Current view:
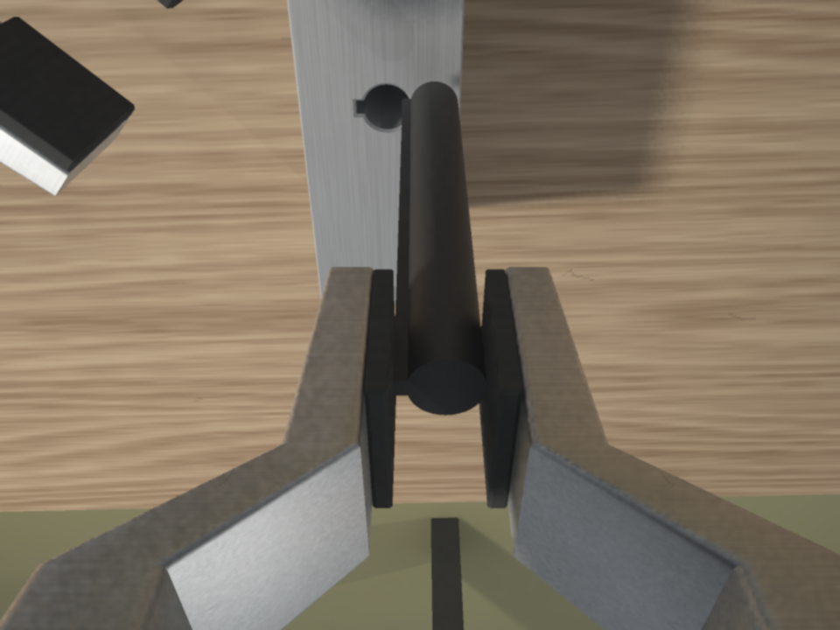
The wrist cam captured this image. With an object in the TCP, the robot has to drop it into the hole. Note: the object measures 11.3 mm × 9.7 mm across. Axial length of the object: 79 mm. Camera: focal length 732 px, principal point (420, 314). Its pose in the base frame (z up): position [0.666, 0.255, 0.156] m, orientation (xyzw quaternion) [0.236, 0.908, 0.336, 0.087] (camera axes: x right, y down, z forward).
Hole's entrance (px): (387, 108)
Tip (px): (434, 104)
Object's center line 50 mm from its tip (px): (440, 248)
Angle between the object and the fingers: 0 degrees
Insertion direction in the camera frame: [0.00, -0.65, 0.76]
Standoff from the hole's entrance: 8 mm
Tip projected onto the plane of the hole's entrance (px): (433, 88)
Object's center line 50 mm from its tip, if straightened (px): (439, 248)
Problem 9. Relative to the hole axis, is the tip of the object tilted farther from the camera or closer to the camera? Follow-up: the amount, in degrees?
0 degrees
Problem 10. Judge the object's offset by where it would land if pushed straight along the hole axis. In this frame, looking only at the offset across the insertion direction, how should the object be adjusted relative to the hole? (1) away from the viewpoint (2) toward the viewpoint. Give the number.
1
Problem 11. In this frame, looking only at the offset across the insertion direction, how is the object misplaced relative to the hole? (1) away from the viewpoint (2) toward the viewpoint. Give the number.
2
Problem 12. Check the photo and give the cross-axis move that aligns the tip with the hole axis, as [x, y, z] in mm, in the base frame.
[10.8, -1.0, 0.0]
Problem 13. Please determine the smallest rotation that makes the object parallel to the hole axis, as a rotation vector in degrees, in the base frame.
[0, 0, 0]
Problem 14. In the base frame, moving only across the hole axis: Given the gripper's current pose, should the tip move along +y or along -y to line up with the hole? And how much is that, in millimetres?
-y, 1 mm
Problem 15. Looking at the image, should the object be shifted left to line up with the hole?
Yes
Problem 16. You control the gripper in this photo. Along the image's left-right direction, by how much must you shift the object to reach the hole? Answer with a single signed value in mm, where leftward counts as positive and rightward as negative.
+10 mm
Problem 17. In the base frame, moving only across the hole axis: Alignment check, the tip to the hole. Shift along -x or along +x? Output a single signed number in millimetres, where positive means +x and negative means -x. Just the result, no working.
11
